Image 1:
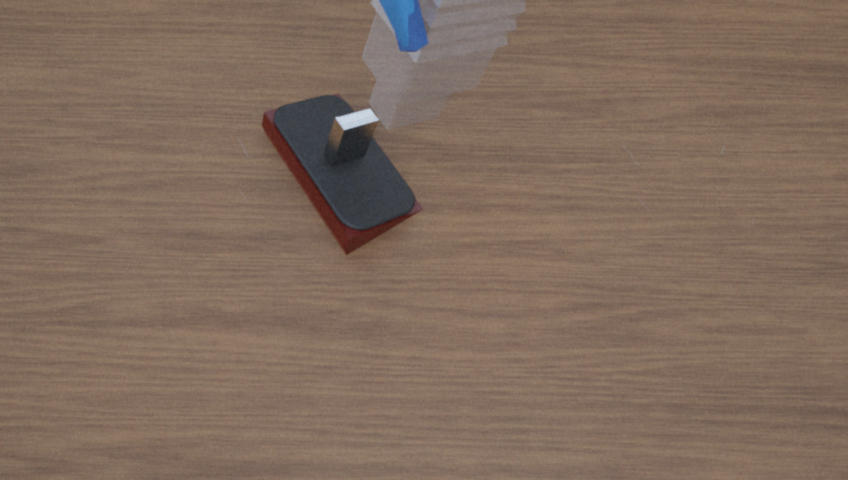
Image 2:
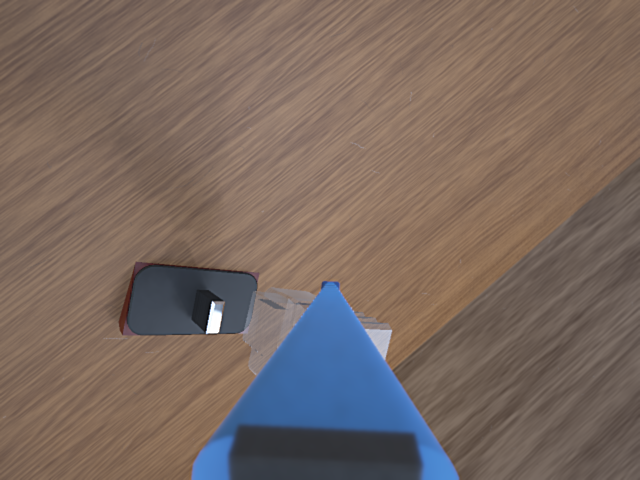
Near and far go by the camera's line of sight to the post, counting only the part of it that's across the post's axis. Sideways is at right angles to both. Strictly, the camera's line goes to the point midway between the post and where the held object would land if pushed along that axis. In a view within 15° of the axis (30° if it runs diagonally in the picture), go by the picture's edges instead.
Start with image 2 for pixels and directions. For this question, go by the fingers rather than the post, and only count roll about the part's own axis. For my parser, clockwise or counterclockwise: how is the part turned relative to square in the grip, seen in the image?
clockwise

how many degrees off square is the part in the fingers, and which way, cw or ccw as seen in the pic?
18° cw

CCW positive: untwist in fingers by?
+18°

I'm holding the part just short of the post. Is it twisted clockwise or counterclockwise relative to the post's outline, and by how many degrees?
Clockwise, 2 degrees.

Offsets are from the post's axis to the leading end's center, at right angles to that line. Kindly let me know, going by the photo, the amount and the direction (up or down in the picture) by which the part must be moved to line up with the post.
Down, 14 mm

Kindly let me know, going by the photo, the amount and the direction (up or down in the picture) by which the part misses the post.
Up, 14 mm

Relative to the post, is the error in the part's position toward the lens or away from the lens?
Away from the lens
